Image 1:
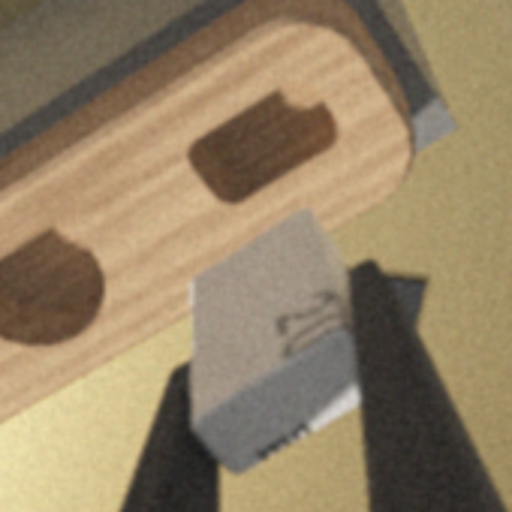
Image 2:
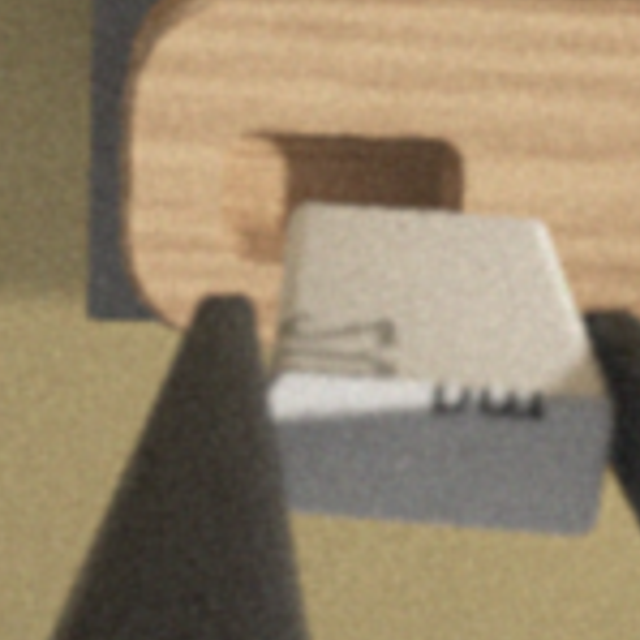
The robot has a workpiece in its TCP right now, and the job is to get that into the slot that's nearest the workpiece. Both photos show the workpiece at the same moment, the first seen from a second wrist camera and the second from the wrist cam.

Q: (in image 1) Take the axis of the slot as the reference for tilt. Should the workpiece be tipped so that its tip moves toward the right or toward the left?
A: Its tip should move toward the right.

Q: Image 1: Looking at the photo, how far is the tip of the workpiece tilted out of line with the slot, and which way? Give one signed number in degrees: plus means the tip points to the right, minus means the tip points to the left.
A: -3.8°

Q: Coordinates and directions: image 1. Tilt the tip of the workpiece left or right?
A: Right

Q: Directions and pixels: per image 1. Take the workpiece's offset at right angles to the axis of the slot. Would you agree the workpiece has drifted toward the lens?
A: No

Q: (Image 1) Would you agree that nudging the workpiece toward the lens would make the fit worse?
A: No

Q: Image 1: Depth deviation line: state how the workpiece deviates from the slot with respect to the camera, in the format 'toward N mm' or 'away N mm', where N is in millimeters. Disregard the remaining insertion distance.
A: away 4.0 mm

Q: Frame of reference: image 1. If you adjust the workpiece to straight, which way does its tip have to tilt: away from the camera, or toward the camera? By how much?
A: Toward the camera, 4.9 degrees
